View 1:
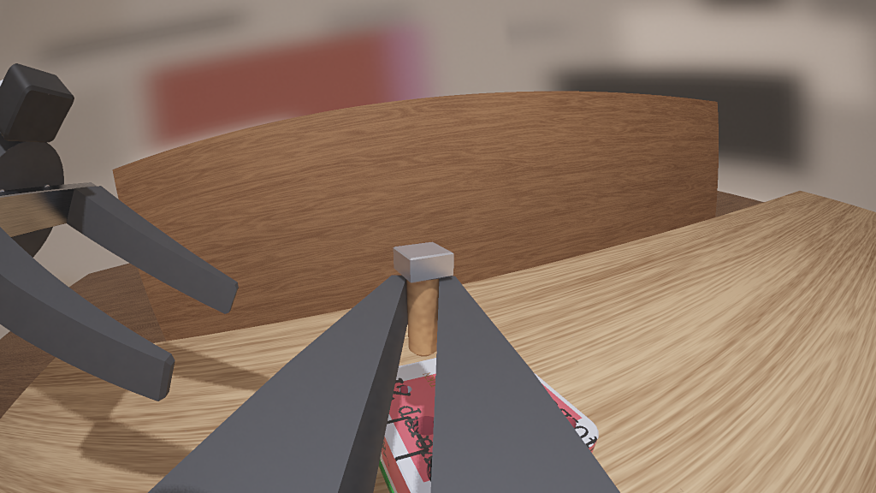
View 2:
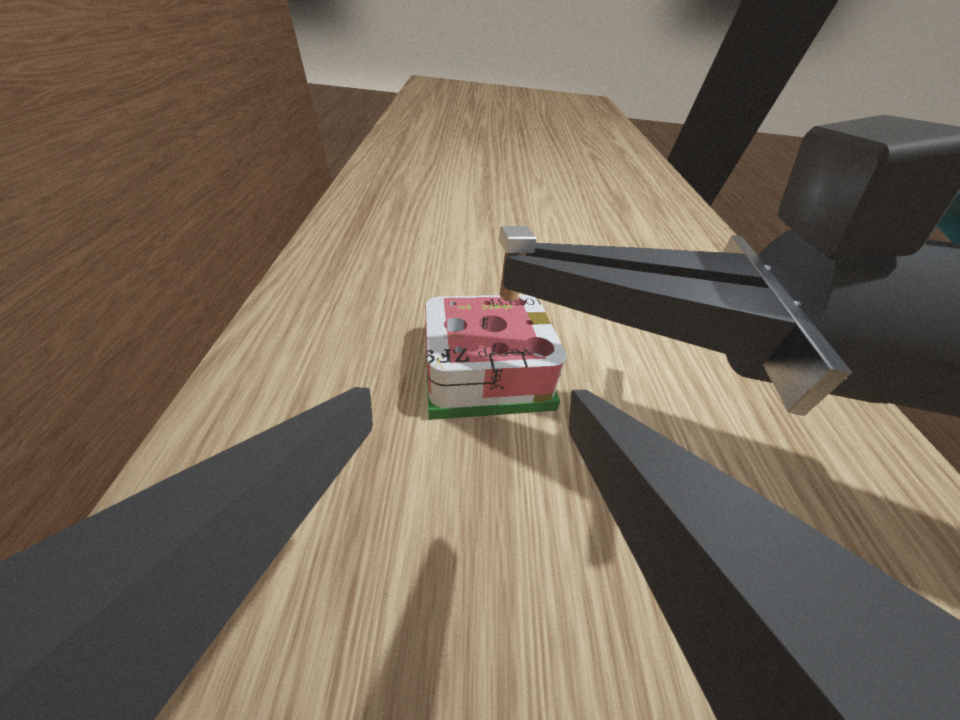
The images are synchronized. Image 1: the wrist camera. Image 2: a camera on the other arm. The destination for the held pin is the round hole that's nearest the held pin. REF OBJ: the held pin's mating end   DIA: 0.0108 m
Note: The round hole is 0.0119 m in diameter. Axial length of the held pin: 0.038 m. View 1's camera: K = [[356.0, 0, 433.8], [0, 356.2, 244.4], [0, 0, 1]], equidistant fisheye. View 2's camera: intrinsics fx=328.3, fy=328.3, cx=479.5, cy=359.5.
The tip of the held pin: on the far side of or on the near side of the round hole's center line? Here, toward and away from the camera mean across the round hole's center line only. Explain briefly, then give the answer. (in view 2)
View 2: tip at (508,297), round hole at (500,348)
View 1: tip at (423,351), round hole at (426,425)
Let g be the gap along the axis, d the offset away from view 2's camera, and s the offset to the right in view 2
s ≈ 0.8 mm
In view 2 it looks 29.1 mm out along the axis: 0.77 g + 0.64 d = 29.1
In view 1 it looks -0.6 mm across the axis (right is positive): 1.0 d + 0.09 s = -0.6
Solving: g = 38.4 mm, d = -0.7 mm
Answer: Near side
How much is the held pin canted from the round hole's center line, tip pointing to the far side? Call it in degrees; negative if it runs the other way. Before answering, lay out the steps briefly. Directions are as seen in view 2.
If it were straight, the held pin would be seen about 59° from end-on
It's seen about 59° from end-on
Its rear end leans 59 - 59 = 0°
Answer: 0
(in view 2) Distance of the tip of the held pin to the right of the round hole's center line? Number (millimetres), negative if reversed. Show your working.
Tip at (508,297), round hole at (500,348)
Gap along the axis ≈ 38.6 mm
Pushed straight in, it lands at (501,348)
Its miss has a component of 1.2 px right
Scale that way ≈ 1.53 px/mm
Offset = 1.2 / 1.53 = 0.8 mm
Answer: 0.8
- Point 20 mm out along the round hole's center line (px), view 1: (426,389)
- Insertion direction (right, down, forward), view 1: [0.00, 0.96, 0.27]
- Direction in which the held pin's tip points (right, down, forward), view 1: [0.00, 0.96, 0.27]
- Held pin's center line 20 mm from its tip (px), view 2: (513,265)
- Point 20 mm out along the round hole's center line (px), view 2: (503,323)
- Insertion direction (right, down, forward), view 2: [-0.07, 0.73, 0.68]
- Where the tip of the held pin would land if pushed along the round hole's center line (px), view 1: (425,426)
